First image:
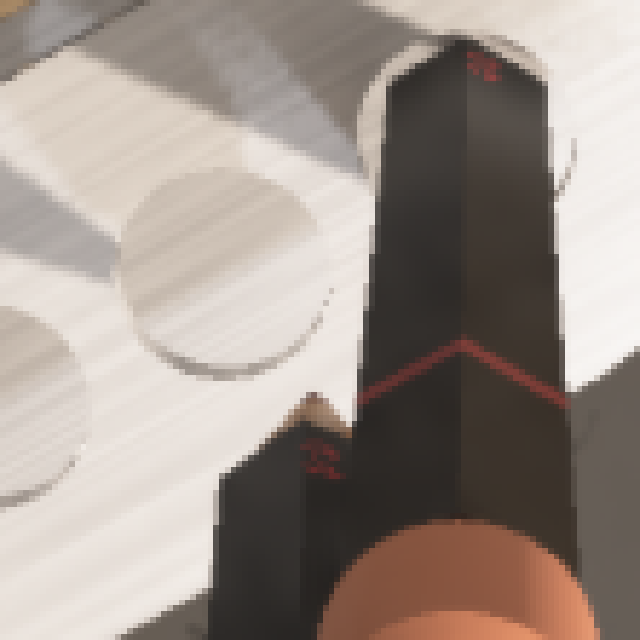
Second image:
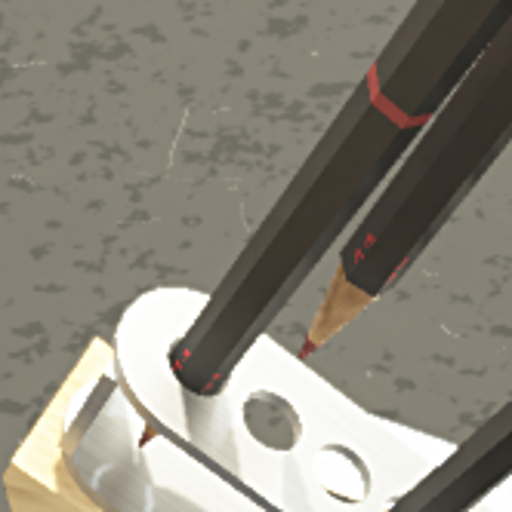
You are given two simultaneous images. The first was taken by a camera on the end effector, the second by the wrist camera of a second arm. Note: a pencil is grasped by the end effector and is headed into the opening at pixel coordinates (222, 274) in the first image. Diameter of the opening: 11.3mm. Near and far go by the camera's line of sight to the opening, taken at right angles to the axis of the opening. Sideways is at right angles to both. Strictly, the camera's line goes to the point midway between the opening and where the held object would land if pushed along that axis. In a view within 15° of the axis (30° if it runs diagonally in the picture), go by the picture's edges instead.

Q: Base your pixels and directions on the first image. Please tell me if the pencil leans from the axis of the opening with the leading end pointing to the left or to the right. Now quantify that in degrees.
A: 2° left
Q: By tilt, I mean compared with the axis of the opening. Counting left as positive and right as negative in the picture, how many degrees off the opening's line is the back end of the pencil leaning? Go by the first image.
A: -2°
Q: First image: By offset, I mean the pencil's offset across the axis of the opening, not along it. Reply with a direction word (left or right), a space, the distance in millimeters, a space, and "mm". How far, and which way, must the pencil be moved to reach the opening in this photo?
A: left 5.0 mm
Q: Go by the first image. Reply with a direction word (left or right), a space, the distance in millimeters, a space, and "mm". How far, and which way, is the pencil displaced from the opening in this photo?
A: right 5.0 mm
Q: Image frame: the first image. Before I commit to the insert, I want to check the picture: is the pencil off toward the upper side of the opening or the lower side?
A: It's off toward the lower side in the picture.
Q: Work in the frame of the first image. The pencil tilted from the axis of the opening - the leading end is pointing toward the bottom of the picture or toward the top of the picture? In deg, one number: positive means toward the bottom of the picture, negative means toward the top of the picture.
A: +1
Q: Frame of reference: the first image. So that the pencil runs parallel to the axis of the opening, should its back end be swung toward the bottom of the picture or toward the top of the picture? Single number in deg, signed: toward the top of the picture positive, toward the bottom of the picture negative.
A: -1
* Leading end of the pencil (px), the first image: [313, 401]
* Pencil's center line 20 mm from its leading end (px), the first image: [313, 513]
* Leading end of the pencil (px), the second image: [300, 357]
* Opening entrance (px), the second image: [272, 420]
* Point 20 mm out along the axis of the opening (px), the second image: [336, 347]
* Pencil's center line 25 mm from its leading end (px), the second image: [381, 250]
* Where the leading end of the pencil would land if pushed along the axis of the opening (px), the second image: [275, 387]
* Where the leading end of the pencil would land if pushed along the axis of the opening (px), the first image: [319, 357]
